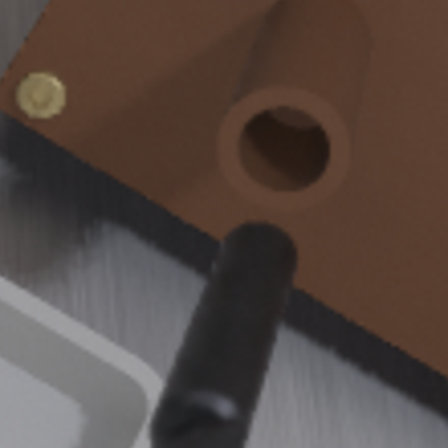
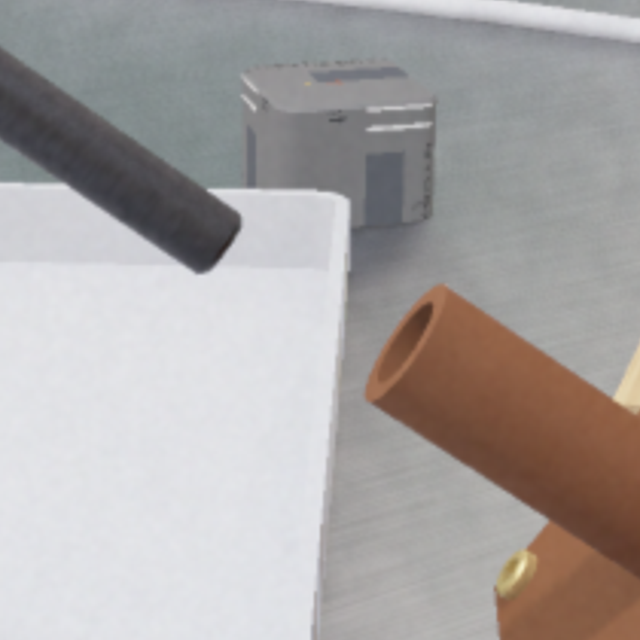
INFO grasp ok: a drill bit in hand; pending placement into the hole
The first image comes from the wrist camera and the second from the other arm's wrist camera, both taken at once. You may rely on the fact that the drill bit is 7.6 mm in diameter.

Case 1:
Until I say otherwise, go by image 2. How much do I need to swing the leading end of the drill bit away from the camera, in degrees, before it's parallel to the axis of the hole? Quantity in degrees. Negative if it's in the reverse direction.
1
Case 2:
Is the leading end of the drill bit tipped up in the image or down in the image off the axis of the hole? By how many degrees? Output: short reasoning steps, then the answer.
Leading end at (225, 248)
20 mm back along its center line: (58, 133)
If it were straight, that would be at (56, 136)
The difference has a component of 3.7 px up in the image
At about 10.24 px/mm, that's 3.7 / 10.24 = 0.4 mm
Its back end leans asin(0.4 / 20) = 1° that way, so its leading end points down in the image
Answer: Down, 1°
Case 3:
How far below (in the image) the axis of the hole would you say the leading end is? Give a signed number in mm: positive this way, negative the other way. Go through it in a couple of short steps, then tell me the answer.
Leading end at (225, 248), hole at (405, 342)
Gap along the axis ≈ 21.1 mm
Pushed straight in, it lands at (394, 360)
Its miss has a component of 20.9 px down in the image
Scale that way ≈ 9.77 px/mm
Offset = 20.9 / 9.77 = 2.1 mm
Answer: 2.1
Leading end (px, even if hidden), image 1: (259, 254)
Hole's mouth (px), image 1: (284, 149)
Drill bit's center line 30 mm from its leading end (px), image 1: (205, 412)
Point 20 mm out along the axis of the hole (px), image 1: (260, 228)
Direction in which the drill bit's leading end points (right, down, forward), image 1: [0.01, -0.29, 0.96]
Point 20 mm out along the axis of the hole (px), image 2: (245, 236)
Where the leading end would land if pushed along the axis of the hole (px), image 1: (284, 168)
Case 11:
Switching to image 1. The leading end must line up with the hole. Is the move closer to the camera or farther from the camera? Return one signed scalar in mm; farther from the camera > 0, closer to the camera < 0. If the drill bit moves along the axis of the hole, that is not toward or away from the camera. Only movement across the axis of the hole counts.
-2.1
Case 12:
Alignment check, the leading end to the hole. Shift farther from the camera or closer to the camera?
Closer
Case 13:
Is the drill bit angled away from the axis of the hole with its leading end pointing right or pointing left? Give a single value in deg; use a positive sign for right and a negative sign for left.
1
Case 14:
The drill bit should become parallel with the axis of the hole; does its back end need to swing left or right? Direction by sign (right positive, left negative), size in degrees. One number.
1
